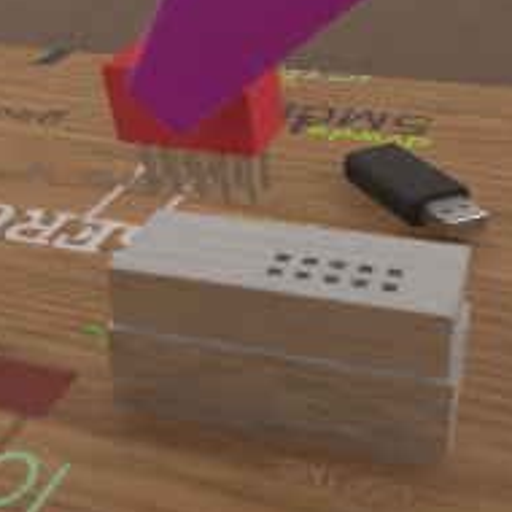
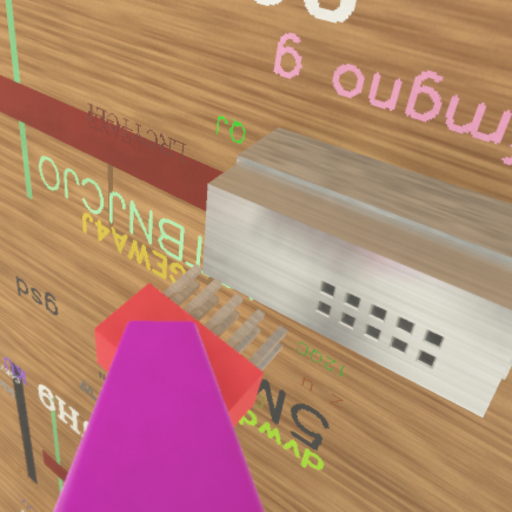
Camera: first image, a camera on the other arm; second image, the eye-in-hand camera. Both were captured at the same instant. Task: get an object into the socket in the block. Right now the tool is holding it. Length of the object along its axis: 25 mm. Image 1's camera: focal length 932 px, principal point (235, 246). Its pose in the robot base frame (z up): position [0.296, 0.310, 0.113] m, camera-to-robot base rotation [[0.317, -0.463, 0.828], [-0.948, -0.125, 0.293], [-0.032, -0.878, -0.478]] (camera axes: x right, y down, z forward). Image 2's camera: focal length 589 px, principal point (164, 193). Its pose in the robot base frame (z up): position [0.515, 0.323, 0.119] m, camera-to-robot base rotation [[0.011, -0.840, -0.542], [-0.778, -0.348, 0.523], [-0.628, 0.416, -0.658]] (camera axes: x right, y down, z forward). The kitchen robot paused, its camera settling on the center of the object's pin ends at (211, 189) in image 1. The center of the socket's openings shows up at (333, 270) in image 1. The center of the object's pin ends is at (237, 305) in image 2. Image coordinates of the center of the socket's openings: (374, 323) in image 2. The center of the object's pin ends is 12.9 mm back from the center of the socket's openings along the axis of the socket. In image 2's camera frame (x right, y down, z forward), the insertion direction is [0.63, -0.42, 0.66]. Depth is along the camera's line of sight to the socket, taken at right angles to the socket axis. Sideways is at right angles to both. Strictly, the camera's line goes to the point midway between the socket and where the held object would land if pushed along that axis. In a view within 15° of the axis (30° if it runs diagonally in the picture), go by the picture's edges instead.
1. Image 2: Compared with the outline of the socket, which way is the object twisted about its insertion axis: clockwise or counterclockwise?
It's twisted clockwise.
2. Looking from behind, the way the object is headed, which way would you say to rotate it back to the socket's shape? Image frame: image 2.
Counterclockwise.
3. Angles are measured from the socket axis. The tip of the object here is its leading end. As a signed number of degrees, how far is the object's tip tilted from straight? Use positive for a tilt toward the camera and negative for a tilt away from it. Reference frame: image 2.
+9°
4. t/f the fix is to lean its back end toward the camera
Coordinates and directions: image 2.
true
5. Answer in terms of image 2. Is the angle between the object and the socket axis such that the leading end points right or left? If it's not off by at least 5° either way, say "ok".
ok
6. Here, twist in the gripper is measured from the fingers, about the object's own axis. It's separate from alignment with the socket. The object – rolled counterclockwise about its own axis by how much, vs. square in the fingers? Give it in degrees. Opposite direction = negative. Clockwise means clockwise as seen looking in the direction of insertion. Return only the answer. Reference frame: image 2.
-9
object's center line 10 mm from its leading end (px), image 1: (202, 139)
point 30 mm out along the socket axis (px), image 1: (337, 108)
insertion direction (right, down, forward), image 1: [0.03, 0.88, 0.48]
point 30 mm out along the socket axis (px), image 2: (298, 432)
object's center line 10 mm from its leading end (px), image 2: (204, 338)
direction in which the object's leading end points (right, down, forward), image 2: [0.68, -0.50, 0.54]
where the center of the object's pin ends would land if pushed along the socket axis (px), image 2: (271, 271)
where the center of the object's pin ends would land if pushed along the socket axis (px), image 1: (214, 253)
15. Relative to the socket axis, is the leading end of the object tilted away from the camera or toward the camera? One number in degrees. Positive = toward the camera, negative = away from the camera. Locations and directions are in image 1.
-6
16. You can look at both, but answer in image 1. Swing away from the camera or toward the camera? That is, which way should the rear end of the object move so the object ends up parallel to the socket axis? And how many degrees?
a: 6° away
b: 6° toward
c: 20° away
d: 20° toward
a
